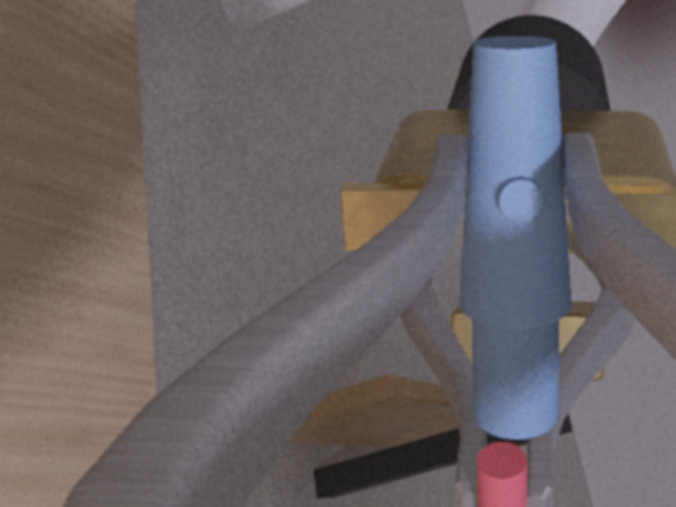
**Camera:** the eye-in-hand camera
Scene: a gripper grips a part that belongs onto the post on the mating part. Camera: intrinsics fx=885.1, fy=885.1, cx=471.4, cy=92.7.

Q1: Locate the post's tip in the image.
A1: [501, 460]

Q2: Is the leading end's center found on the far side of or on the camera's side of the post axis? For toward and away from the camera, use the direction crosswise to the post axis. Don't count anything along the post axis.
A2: far side

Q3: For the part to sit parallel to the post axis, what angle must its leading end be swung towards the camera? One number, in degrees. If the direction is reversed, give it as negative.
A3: -8.2

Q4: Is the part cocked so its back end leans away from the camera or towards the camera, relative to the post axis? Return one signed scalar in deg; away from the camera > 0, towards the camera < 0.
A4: 8.2

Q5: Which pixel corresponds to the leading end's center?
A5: [515, 414]

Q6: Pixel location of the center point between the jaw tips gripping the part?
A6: [514, 148]

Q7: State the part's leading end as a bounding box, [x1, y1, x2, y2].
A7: [473, 391, 558, 440]

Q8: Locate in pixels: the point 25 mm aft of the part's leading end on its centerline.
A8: [515, 288]

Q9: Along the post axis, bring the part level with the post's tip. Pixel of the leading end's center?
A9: [516, 451]

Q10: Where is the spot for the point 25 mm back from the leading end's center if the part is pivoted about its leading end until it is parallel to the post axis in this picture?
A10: [514, 298]

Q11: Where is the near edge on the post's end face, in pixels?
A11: [501, 479]

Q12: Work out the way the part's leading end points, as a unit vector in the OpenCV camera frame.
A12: [0.01, 0.98, 0.22]
